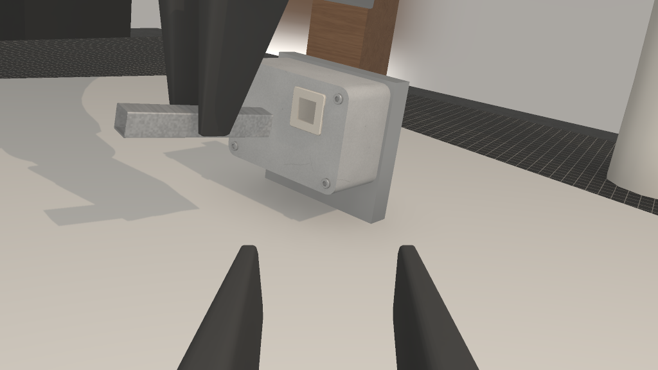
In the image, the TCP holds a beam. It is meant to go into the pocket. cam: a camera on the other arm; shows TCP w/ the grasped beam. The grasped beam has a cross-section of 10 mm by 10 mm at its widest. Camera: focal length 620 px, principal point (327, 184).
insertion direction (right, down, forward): [0.63, -0.17, 0.75]
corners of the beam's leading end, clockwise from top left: (261, 106), (273, 115), (268, 137), (256, 128)
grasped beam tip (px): (264, 122)
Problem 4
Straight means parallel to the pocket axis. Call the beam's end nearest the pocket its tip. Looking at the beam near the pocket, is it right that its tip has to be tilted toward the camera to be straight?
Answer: No
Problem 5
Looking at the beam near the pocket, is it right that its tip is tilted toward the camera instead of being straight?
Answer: Yes
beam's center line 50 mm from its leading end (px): (153, 120)
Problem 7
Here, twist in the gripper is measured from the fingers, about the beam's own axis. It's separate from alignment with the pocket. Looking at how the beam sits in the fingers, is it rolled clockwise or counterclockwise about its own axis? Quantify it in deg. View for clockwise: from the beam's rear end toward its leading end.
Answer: clockwise, 6°
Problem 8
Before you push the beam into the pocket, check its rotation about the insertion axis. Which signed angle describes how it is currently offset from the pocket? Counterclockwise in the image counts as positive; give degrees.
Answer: -6°
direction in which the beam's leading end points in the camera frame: [0.76, -0.05, 0.65]
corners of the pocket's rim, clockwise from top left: (299, 97), (316, 102), (313, 124), (296, 119)
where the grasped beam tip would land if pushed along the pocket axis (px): (312, 115)
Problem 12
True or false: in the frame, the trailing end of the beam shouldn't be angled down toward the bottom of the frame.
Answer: False
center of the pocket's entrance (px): (306, 110)
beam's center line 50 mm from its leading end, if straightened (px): (166, 135)
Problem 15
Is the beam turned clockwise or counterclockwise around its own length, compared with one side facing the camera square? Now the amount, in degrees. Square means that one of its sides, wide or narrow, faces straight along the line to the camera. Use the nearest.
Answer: clockwise, 21°
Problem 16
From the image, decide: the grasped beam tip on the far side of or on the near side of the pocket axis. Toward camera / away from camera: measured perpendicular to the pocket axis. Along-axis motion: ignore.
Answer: near side
